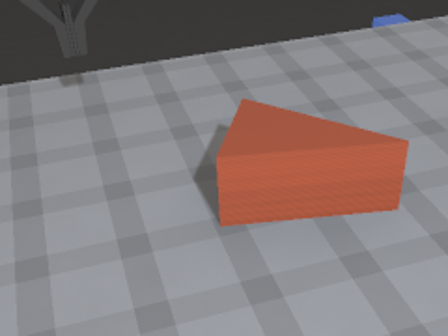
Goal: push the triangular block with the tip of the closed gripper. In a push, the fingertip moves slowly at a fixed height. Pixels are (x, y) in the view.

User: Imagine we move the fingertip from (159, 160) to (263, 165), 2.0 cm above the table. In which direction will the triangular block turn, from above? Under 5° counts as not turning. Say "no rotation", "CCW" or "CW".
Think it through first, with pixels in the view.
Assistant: In the view, it goes mostly right.
The center of mass is at (287, 165).
The push's line passes through the center of mass.
Pushing right, through the center of mass, slides it with almost no turn.
Answer: no rotation
